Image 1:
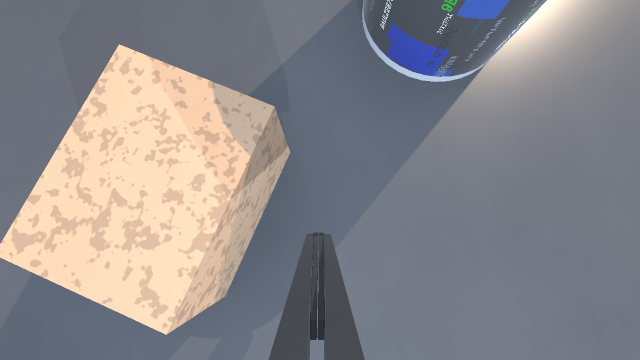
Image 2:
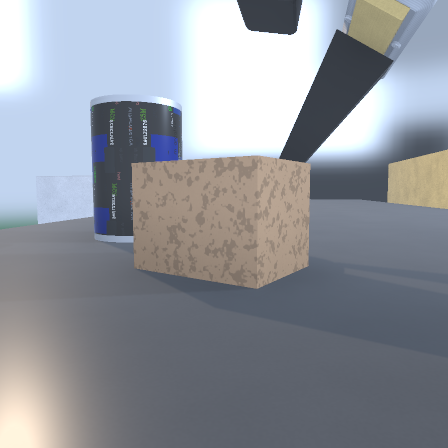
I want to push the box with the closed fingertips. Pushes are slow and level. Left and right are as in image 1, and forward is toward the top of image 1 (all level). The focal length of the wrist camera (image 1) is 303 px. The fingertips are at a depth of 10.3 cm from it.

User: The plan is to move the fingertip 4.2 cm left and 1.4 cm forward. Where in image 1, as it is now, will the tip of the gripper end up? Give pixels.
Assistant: [199, 199]

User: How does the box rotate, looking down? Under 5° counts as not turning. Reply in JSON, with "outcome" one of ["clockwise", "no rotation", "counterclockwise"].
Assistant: {"outcome": "no rotation"}

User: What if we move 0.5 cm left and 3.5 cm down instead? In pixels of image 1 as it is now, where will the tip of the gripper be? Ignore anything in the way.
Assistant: [307, 240]

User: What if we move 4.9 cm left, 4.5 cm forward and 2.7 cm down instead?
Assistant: [211, 139]

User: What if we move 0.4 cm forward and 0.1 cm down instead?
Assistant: [319, 229]

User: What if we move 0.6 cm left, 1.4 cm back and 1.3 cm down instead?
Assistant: [302, 277]

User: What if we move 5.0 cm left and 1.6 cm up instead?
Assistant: [146, 241]

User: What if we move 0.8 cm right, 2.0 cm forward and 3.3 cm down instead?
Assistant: [336, 194]

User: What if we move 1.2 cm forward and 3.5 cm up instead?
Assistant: [318, 191]
